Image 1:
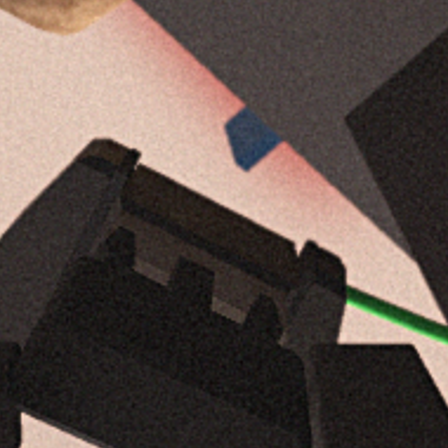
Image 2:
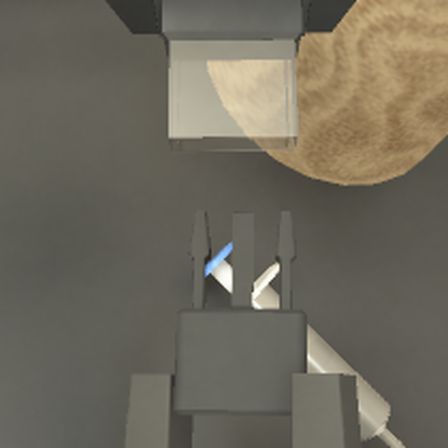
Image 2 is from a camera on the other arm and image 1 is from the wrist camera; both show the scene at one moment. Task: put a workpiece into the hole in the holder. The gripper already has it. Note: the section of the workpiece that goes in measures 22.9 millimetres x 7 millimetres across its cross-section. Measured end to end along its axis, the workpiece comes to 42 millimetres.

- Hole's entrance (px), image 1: (177, 324)
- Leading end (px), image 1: (184, 288)
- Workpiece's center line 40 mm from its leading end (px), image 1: (161, 413)
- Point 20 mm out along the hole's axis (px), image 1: (165, 372)
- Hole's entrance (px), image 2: (233, 144)
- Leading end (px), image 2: (243, 214)
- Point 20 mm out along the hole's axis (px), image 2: (234, 237)
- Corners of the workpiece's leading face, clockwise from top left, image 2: (195, 210), (291, 211), (290, 218), (197, 217)
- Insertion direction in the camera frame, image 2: [-0.01, -0.96, 0.28]
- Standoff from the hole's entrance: 13.6 mm
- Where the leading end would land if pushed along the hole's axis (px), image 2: (242, 154)
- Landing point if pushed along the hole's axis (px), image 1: (191, 262)

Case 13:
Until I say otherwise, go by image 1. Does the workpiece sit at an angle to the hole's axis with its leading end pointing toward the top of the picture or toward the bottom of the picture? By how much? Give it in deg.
Up, 2 degrees

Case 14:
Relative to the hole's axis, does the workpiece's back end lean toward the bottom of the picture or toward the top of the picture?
Down

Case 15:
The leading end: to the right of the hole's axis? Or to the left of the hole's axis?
Right

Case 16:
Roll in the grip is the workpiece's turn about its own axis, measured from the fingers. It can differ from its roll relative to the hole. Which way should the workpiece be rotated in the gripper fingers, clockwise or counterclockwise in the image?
Counterclockwise

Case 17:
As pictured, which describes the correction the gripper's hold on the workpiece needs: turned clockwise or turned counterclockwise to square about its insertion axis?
It needs to be turned counterclockwise.

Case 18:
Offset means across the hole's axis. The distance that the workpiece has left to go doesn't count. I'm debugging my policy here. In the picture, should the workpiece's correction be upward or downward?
Downward

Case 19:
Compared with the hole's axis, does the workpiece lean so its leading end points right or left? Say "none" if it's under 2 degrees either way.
none

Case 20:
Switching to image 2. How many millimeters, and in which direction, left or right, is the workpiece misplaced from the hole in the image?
2.1 mm, right

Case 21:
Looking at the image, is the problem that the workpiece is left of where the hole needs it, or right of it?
It's right of it.
